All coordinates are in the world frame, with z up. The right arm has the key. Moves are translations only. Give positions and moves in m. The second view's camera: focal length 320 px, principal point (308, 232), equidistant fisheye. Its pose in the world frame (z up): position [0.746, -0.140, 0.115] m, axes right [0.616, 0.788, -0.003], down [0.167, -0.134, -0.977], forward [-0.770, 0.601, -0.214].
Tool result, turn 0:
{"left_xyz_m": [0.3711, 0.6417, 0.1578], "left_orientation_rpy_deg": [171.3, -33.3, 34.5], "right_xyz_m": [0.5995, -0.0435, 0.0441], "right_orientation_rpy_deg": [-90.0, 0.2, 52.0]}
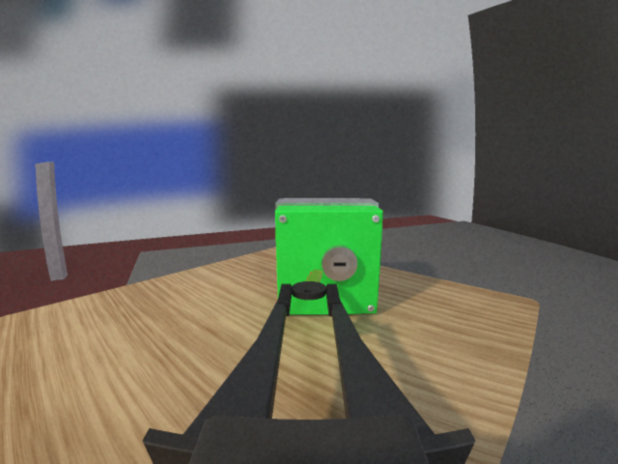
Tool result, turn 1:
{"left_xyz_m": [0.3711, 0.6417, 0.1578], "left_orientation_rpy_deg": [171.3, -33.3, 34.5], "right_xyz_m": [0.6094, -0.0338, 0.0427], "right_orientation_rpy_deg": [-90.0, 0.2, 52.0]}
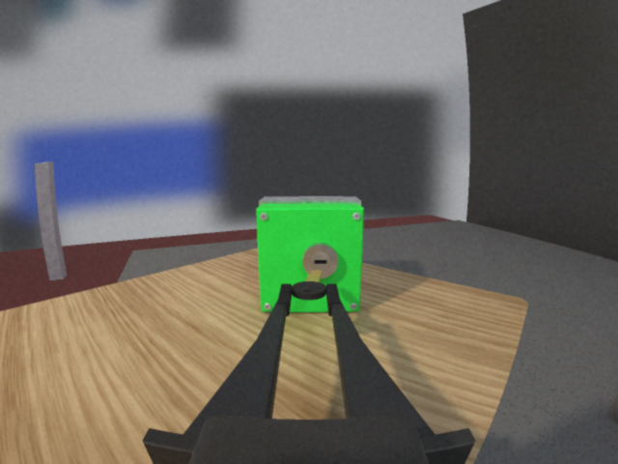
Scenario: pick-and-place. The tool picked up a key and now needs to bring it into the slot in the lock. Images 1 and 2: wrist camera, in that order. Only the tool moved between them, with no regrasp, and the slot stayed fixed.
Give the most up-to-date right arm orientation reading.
[-90.0, 0.2, 52.0]
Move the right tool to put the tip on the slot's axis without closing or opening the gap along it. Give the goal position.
[0.6114, -0.0312, 0.0463]
